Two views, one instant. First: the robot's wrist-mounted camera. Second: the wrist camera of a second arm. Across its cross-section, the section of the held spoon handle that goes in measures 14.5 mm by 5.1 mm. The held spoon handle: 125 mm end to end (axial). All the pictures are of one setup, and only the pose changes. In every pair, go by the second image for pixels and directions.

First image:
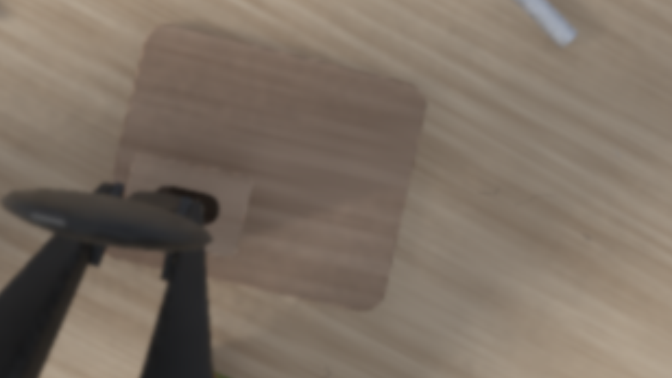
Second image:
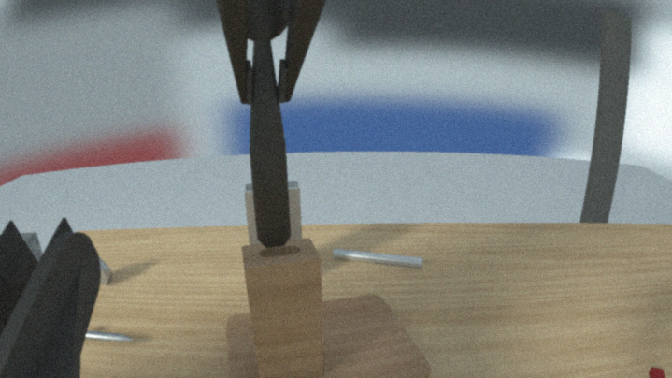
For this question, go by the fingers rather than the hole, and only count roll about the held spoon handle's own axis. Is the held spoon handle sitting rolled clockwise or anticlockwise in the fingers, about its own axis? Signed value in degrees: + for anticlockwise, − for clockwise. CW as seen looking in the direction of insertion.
0
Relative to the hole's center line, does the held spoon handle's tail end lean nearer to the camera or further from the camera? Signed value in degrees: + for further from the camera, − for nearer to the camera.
0
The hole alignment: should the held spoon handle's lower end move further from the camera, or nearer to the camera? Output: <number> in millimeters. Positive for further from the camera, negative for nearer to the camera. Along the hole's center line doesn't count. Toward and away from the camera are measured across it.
0.4
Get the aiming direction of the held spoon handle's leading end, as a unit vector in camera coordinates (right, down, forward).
[0.03, 0.91, 0.42]

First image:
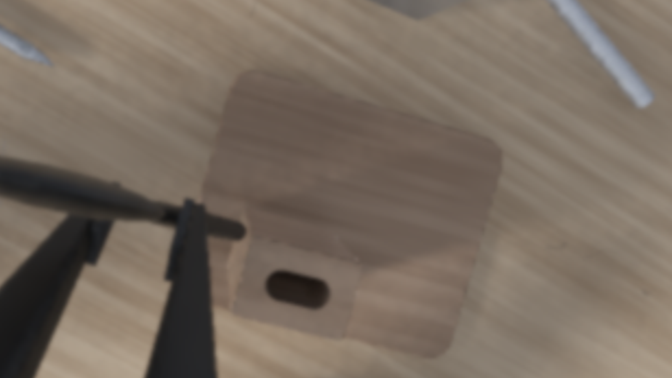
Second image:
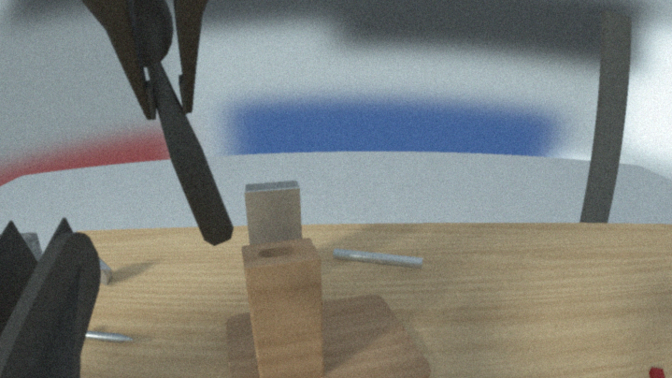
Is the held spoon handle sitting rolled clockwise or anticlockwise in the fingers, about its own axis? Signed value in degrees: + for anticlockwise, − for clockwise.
-1
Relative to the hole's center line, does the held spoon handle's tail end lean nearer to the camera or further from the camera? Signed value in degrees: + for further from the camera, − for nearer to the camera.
7
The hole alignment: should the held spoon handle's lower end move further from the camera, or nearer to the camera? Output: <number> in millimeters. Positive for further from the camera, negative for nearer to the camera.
-10.6
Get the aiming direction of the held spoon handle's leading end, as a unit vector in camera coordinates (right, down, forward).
[0.31, 0.89, 0.35]

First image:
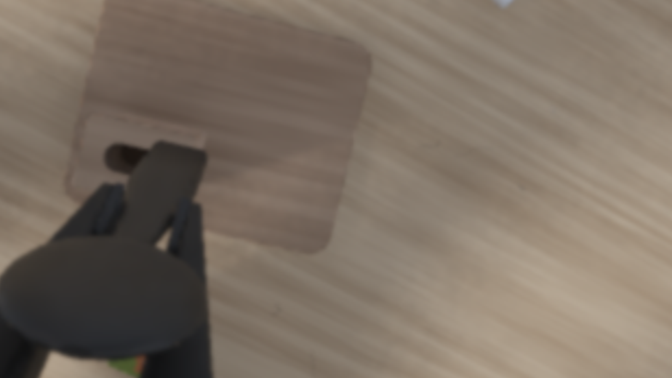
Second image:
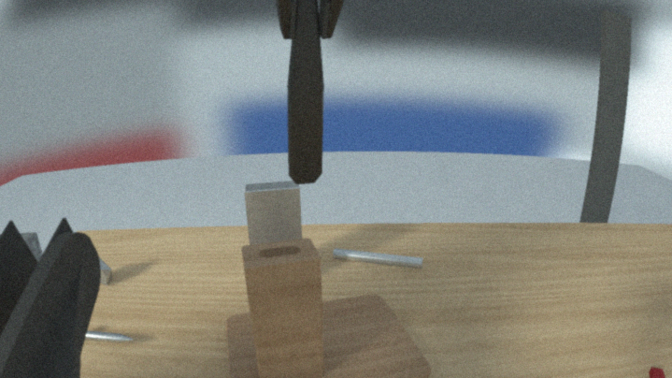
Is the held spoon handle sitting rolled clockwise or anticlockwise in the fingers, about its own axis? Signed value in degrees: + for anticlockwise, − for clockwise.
0
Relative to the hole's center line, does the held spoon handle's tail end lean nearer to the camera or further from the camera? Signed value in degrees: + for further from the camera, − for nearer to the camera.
-8
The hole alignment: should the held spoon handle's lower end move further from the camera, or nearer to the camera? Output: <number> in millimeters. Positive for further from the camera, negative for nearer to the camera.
-9.5
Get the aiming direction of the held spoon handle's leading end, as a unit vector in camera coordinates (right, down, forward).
[-0.02, 0.84, 0.54]

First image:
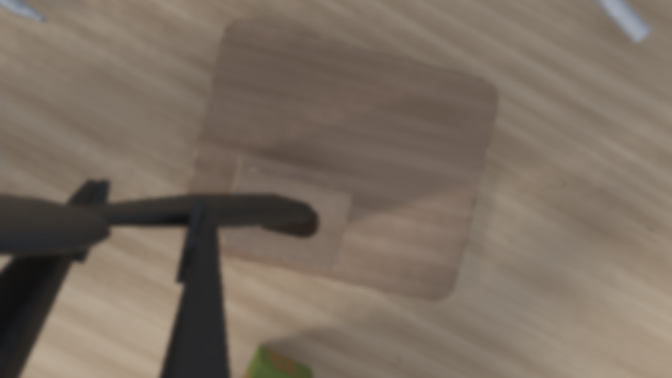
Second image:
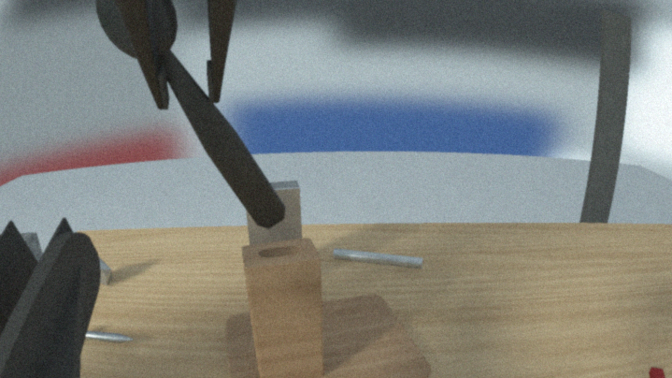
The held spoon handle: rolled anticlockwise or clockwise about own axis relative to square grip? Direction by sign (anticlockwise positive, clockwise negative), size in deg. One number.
0
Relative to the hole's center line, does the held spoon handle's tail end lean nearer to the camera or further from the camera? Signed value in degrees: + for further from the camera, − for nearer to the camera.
-5
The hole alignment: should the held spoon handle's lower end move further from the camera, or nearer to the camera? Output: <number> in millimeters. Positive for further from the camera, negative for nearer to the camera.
-4.5
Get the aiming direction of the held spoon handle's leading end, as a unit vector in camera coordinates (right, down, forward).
[0.47, 0.73, 0.49]

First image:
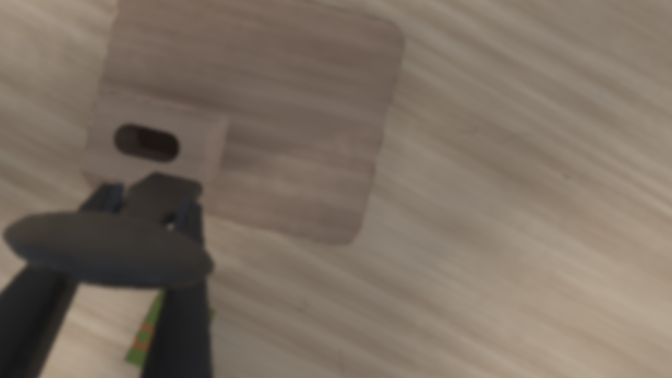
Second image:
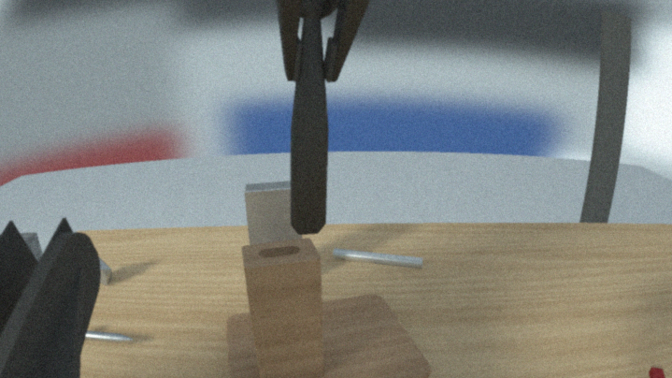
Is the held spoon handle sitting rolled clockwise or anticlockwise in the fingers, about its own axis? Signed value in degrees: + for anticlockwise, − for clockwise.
0
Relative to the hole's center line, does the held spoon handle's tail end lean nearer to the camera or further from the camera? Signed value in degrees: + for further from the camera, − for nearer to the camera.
1
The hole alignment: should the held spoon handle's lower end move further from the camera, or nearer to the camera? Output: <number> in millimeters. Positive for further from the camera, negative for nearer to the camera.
6.2
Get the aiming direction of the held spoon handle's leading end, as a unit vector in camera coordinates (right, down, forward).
[-0.02, 0.92, 0.40]
